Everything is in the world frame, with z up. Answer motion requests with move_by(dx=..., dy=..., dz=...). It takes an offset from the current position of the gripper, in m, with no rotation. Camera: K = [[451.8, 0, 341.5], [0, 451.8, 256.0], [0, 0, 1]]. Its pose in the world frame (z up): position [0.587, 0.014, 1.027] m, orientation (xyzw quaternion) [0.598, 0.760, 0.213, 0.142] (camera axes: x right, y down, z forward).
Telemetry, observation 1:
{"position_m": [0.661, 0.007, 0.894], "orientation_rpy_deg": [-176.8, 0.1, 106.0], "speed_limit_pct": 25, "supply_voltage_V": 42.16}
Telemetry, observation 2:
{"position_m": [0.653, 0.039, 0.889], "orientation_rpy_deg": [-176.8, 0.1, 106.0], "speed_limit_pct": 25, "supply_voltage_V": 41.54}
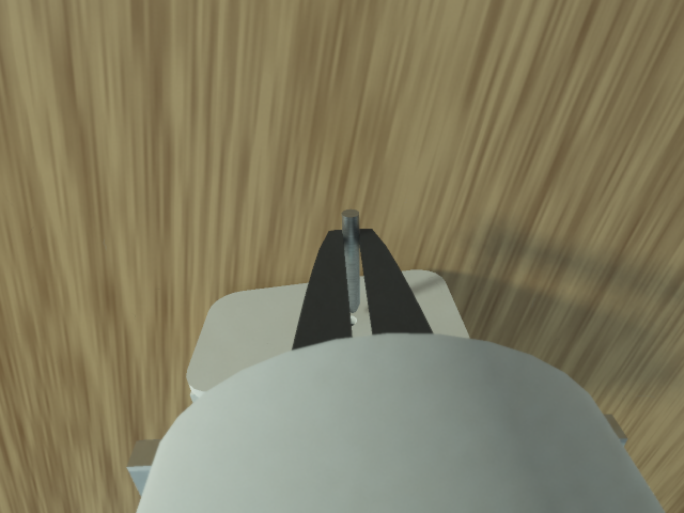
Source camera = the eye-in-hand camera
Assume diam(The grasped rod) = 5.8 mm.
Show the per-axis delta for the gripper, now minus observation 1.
[-0.008, 0.032, -0.005]
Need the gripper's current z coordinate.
0.889
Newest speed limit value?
25%
